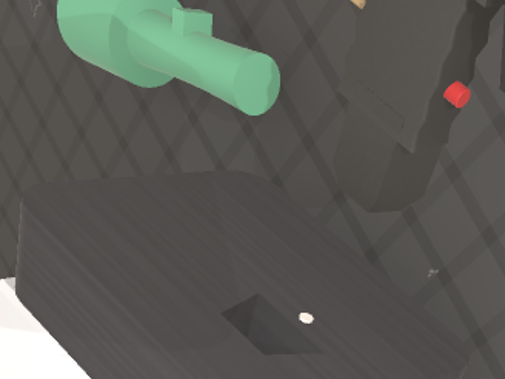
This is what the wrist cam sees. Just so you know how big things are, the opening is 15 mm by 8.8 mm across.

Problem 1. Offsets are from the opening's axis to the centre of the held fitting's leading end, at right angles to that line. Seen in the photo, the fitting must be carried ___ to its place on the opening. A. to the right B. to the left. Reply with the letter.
B
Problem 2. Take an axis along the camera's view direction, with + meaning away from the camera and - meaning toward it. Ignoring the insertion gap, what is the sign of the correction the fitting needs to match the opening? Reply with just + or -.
-
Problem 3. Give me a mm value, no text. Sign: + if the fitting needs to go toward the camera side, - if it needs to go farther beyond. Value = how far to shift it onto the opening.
11.6
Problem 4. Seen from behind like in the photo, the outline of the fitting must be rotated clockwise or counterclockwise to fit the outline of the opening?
clockwise
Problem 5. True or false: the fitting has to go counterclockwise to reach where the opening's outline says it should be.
False.
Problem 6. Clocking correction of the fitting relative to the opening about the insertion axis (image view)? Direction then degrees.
CW 4 deg
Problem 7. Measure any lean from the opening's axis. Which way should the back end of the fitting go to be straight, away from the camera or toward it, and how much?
Away from the camera, 9 degrees.
